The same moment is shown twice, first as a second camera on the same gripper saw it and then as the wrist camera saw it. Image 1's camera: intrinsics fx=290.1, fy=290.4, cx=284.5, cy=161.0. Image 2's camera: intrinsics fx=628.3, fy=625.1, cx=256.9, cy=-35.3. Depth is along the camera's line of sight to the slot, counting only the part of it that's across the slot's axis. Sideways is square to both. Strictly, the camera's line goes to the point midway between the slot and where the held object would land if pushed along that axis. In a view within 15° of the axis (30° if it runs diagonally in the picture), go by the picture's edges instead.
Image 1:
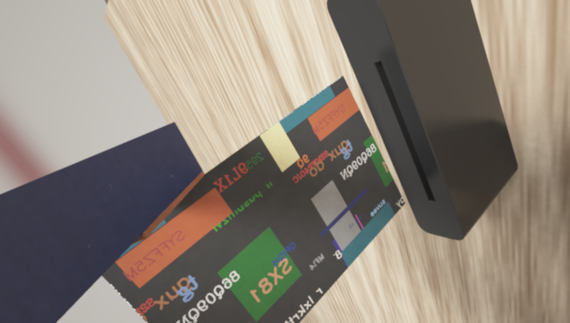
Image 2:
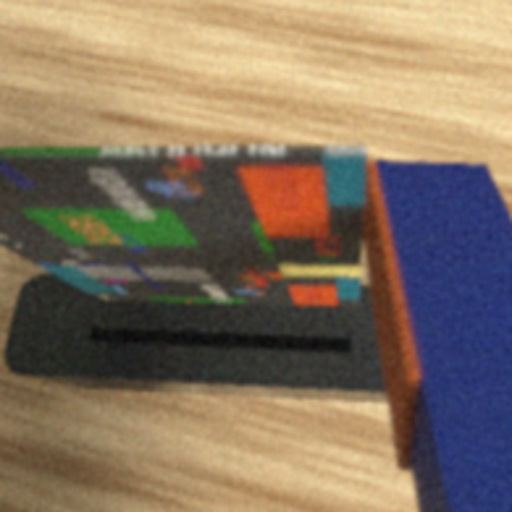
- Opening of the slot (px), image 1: [406, 137]
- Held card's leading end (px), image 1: [375, 144]
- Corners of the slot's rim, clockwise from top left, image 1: [374, 64], [380, 61], [435, 201], [428, 200]
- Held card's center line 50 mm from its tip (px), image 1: [272, 238]
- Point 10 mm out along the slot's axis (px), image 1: [389, 151]
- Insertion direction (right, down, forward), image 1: [0.75, -0.53, 0.40]
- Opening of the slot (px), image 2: [217, 338]
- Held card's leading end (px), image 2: [226, 300]
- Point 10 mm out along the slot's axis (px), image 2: [211, 332]
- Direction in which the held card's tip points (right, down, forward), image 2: [0.12, 0.60, 0.79]
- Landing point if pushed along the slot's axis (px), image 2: [231, 306]
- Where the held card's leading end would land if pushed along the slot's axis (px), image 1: [390, 132]

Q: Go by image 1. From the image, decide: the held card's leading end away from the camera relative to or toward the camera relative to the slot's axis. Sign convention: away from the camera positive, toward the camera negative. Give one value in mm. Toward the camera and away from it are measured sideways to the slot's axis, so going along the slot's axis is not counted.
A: +4

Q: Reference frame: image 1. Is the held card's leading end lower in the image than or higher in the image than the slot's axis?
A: Higher

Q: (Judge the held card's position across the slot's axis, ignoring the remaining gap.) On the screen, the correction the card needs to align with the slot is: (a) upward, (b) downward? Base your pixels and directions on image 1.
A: (b) downward

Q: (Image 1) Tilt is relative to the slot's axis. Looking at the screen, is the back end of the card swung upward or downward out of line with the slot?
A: downward

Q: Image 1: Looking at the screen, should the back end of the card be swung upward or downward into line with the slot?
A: upward

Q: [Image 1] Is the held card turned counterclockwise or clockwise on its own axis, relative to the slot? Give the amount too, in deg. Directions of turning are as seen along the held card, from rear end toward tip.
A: Counterclockwise, 0.3°

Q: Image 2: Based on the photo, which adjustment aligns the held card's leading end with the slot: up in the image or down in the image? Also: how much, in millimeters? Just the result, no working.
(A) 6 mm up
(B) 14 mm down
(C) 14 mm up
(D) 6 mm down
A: D

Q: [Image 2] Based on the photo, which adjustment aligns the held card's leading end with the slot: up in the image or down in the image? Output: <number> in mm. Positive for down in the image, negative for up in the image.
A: +6
